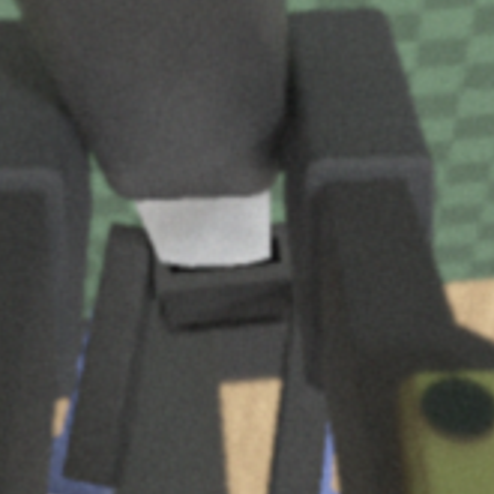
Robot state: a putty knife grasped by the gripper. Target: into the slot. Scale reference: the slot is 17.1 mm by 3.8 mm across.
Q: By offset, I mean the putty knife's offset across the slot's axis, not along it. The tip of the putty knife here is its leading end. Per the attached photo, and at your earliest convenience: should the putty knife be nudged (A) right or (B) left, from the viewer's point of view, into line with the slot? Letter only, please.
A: A

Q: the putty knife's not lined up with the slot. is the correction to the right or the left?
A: to the right

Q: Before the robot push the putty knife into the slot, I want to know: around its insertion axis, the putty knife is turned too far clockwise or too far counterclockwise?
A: Too far clockwise

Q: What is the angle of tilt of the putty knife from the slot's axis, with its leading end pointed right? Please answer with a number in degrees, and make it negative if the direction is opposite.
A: 1

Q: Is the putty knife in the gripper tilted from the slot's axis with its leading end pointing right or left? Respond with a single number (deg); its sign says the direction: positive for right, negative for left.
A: 1

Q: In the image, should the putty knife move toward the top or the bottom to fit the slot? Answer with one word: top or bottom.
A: top
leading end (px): (217, 261)
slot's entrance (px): (224, 255)
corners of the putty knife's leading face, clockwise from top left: (190, 259), (243, 257), (243, 263), (190, 265)
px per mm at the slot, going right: 6.6

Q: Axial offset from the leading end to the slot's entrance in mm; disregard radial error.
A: Can't tell exactly from nearly end-on: about 0 to 22 mm. A side view would help.
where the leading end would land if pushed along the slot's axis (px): (218, 274)
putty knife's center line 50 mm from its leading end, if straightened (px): (211, 190)
